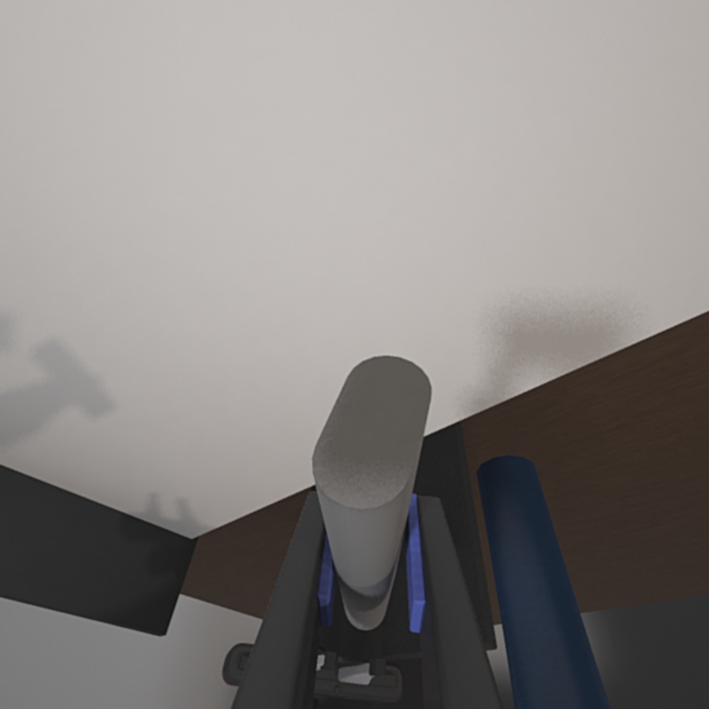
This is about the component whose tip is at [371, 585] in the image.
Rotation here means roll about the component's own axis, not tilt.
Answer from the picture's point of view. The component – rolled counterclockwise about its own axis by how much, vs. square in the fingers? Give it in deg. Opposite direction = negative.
-16
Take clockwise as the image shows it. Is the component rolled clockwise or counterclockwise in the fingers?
clockwise
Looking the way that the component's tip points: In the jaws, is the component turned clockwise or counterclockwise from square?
clockwise
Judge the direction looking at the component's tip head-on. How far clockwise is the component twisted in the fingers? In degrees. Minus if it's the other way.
-16
